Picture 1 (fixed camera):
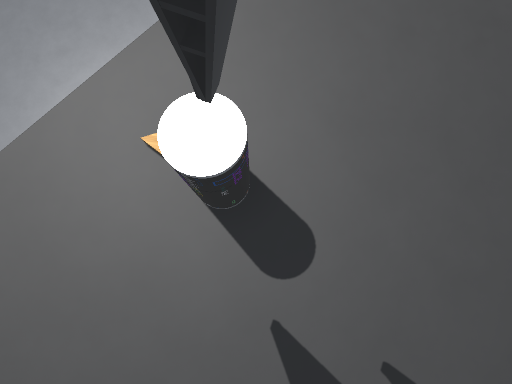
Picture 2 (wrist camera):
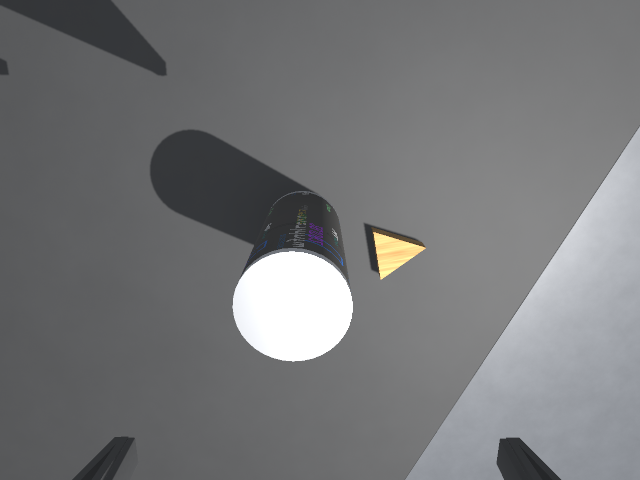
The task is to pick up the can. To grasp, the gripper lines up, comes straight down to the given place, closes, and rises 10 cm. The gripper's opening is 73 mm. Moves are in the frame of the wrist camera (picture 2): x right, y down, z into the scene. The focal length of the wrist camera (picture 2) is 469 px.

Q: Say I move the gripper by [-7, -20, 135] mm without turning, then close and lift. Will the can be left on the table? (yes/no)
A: no

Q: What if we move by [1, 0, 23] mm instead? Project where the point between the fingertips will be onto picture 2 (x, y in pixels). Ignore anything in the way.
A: [321, 410]
